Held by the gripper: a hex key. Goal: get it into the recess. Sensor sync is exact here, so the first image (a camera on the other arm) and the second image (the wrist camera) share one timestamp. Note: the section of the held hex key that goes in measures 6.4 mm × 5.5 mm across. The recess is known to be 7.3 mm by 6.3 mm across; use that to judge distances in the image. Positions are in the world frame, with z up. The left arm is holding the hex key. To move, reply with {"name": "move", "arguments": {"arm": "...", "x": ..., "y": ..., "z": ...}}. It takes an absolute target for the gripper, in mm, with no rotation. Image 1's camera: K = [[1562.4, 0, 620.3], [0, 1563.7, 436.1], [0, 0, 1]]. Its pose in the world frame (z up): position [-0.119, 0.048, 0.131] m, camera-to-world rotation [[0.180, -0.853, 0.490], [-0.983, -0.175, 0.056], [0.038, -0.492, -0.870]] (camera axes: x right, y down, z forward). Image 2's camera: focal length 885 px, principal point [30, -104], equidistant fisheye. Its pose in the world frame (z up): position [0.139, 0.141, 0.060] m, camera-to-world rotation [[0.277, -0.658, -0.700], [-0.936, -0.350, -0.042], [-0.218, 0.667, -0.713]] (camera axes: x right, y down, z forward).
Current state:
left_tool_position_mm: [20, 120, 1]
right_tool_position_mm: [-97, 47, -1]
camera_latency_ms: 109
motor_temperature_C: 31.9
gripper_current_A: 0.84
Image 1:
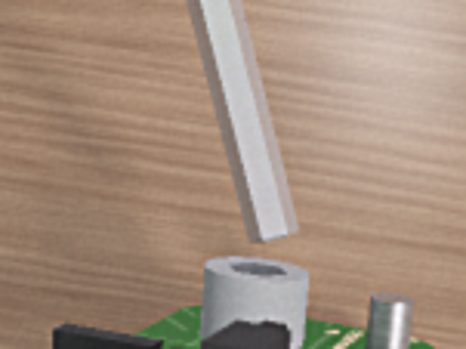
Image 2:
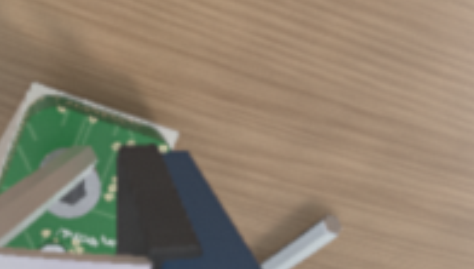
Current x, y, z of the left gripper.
[20, 120, 1]
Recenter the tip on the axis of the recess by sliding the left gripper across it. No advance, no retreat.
{"name": "move", "arguments": {"arm": "left", "x": 14, "y": 119, "z": 6}}
